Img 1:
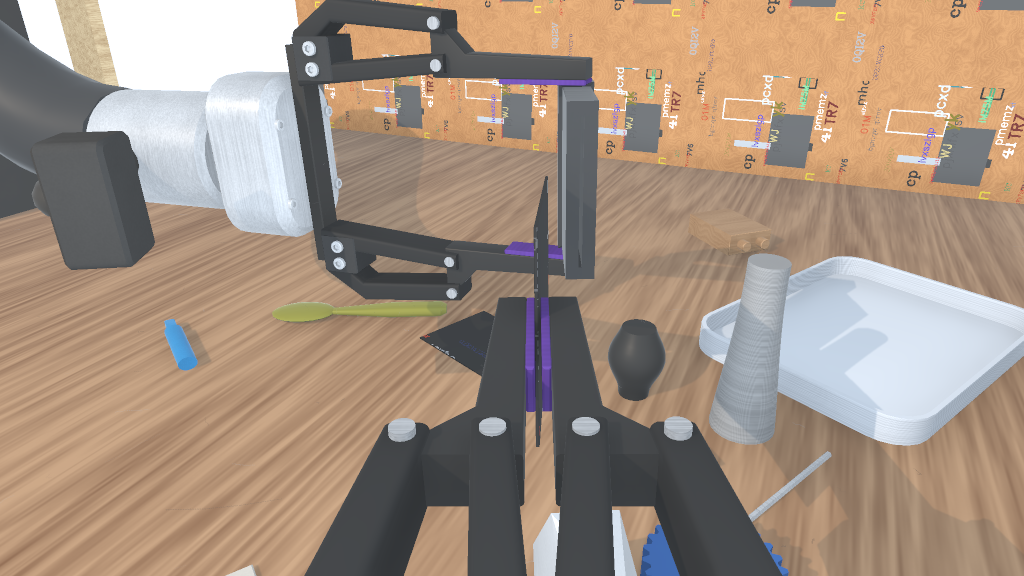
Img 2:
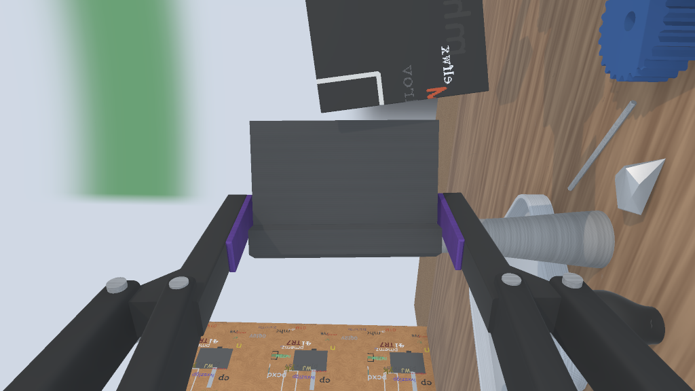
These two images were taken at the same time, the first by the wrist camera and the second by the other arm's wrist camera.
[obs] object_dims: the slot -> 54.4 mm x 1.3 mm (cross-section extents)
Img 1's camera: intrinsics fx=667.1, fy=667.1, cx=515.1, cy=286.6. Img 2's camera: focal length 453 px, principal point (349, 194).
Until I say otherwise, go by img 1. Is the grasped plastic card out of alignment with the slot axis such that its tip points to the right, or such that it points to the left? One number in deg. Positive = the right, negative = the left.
2
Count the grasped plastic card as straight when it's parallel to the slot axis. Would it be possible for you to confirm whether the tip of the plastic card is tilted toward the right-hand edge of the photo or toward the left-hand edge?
It is tilted toward the right-hand edge.
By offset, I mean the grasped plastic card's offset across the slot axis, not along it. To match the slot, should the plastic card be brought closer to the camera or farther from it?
Closer
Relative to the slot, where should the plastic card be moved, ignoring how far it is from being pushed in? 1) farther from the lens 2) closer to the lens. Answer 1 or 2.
2
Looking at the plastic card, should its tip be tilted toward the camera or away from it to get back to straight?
toward
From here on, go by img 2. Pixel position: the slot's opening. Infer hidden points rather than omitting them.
(344, 120)
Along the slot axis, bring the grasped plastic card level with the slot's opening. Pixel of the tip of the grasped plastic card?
(404, 119)
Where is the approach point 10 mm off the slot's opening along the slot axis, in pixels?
(344, 91)
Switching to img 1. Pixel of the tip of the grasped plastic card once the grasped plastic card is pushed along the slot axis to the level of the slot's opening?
(546, 247)
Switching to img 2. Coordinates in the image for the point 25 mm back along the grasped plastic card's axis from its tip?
(396, 20)
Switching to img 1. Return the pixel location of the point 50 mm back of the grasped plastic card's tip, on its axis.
(542, 295)
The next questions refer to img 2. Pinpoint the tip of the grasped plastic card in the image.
(404, 102)
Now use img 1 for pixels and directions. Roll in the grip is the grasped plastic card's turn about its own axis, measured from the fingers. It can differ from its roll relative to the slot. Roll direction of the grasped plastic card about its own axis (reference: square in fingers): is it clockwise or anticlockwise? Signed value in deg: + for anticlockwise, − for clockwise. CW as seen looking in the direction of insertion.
0
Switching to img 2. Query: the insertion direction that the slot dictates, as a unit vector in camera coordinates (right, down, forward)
[0.01, 0.99, 0.13]
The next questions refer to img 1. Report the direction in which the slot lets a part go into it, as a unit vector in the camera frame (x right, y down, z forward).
[0.03, -0.41, 0.91]
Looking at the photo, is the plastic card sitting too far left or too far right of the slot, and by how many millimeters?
Too far left, 14 mm
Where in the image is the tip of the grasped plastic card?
(547, 252)
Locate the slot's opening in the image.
(581, 195)
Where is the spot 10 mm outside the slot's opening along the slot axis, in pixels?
(583, 203)
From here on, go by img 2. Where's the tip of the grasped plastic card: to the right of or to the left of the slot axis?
Right
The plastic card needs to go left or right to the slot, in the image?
Left
